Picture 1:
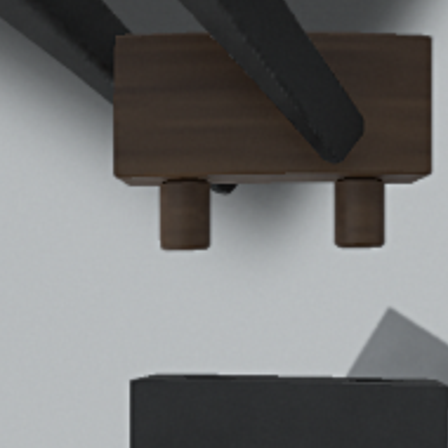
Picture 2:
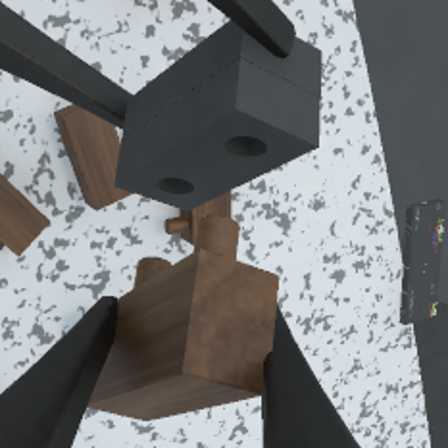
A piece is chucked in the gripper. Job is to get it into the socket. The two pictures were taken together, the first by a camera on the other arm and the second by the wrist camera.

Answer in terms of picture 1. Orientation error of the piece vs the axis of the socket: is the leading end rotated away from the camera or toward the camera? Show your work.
If it were straight, the piece would be seen about 95° from end-on
It's seen about 91° from end-on
Its back end leans 95 - 91 = 4° toward the camera, so its leading end points away from the camera
So: away
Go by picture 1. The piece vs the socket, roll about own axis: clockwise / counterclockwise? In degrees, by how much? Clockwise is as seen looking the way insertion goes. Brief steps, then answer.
Across its leading end, its midline runs from (160, 251) to (384, 247)
Matched to the socket, that would run from (162, 251) to (385, 247)
So it's rolled about 5° counterclockwise
So: counterclockwise, 5°
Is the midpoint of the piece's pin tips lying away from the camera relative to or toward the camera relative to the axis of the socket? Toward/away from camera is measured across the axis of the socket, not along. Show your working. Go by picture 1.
Picture 1: leading end at (272, 248), socket at (292, 378)
Picture 2: leading end at (185, 244), socket at (208, 167)
Let g be the gap along the axis, d the offset away from picture 1's camera, and s the offset to the right in picture 1
s ≈ -3.5 mm
In picture 1 it looks 19.6 mm out along the axis: 1.0 g + 0.05 d = 19.6
In picture 2 it looks -3.0 mm across the axis (right is positive): 0.88 d - 0.48 s = -3.0
Solving: g = 19.9 mm, d = -5.3 mm
So: toward
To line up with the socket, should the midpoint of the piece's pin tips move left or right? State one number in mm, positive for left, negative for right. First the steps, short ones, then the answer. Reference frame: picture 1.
Leading end at (272, 248), socket at (292, 378)
Gap along the axis ≈ 19.9 mm
Pushed straight in, it lands at (269, 380)
Its miss has a component of 22.9 px left
Scale that way ≈ 6.49 px/mm
Offset = 22.9 / 6.49 = 3.5 mm
So: -3.5
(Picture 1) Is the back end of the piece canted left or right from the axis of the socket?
left
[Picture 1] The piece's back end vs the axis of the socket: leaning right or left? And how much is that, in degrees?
left, 2°
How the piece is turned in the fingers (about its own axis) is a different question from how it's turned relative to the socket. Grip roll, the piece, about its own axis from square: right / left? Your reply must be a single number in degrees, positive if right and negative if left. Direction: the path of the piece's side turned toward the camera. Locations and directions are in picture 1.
-32
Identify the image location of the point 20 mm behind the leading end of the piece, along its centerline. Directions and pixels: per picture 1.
(272, 117)
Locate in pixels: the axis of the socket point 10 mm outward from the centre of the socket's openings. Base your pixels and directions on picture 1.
(293, 315)
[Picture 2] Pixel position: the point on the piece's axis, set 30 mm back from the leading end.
(162, 393)
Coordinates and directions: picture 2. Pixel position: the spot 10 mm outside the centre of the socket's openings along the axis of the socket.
(203, 210)
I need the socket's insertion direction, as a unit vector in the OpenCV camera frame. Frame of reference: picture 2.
[0.05, -0.94, 0.32]
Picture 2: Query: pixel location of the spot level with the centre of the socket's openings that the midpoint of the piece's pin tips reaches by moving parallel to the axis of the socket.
(194, 154)
